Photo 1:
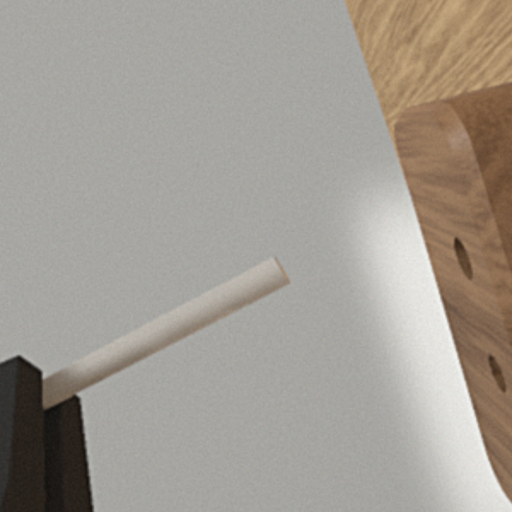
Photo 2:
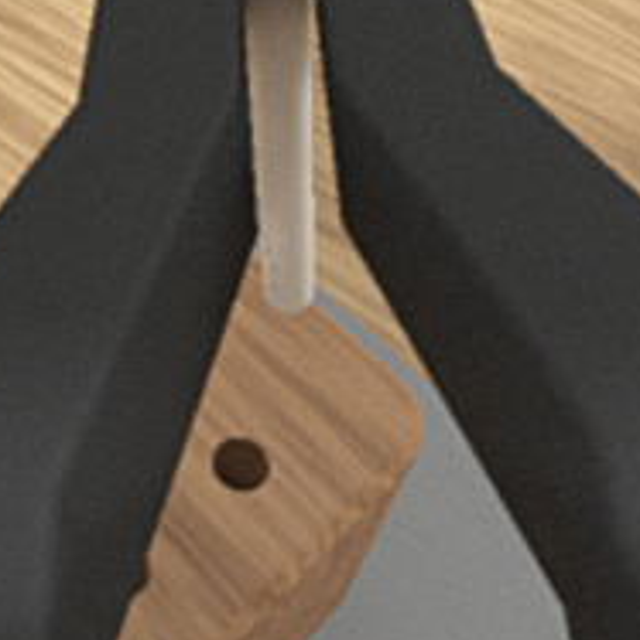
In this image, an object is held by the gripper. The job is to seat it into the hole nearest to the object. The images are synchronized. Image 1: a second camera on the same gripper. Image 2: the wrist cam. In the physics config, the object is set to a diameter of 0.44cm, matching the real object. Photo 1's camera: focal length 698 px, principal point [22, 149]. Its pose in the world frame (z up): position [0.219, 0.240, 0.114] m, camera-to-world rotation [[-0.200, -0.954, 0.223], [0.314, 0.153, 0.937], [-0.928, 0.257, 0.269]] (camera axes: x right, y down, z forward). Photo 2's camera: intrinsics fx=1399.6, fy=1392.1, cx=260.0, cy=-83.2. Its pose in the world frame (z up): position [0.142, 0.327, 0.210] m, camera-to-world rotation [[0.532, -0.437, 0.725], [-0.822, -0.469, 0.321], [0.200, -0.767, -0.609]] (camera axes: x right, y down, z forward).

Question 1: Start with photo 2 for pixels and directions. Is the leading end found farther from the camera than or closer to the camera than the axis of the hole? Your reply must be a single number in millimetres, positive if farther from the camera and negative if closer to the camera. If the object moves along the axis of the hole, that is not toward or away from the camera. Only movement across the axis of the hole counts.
3.6
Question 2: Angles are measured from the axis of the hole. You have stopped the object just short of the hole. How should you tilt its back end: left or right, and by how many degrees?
Right, 9.6°
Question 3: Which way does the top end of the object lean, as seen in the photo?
Left
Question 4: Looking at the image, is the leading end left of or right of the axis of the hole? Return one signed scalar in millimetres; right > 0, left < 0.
-1.3
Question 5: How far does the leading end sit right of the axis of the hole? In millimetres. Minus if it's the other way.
-1.3
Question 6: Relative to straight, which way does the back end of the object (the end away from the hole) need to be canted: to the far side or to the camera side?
Far side
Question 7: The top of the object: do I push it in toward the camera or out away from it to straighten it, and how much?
Out away from the camera, 14.1 degrees
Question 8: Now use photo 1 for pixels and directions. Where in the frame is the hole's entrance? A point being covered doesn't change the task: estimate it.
[463, 258]
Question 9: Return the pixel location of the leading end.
[282, 269]
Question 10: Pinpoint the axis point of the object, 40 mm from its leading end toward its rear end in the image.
[55, 388]
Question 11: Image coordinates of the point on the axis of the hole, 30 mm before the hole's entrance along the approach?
[232, 303]
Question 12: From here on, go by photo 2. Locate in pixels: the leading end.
[288, 289]
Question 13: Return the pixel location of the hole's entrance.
[240, 464]
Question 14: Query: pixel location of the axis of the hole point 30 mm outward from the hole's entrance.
[311, 271]
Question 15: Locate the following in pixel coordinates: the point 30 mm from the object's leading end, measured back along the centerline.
[280, 97]
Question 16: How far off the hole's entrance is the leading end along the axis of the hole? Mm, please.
22.1 mm
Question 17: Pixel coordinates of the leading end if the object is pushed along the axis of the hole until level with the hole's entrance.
[239, 427]
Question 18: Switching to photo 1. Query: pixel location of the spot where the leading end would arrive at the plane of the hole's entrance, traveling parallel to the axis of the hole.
[450, 235]
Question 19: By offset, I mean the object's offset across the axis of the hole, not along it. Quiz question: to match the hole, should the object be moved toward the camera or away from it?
Toward it
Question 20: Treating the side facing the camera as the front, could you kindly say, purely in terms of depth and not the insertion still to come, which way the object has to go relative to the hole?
Toward the front
